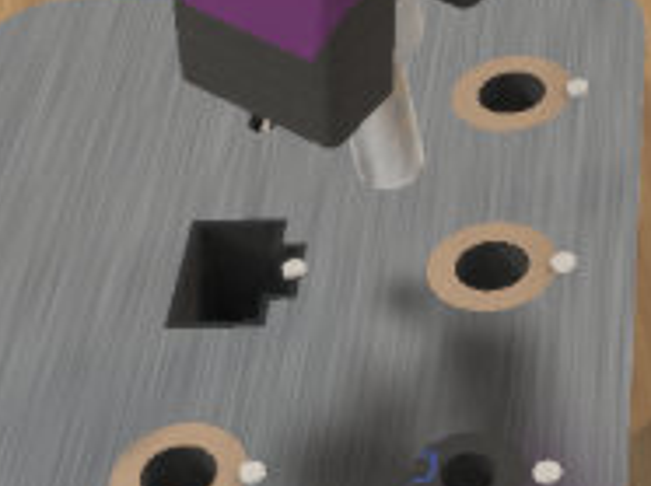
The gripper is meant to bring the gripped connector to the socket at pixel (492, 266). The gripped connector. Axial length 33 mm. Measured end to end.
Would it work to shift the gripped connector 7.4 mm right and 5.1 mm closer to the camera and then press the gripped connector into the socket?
Not yet. Swing the gripped connector's tail end 6° right and 6° closer to the camera, pivoting on its lower end. Then make that move, and guide it straight in.
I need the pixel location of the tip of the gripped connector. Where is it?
(393, 175)
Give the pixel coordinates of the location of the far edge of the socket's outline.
(489, 241)
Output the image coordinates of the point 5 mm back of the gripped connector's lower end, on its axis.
(380, 118)
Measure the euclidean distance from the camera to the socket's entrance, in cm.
13.5 cm
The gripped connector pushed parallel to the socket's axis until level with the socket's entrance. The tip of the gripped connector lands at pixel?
(401, 237)
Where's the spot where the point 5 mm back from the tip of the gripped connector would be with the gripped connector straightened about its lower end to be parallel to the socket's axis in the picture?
(387, 120)
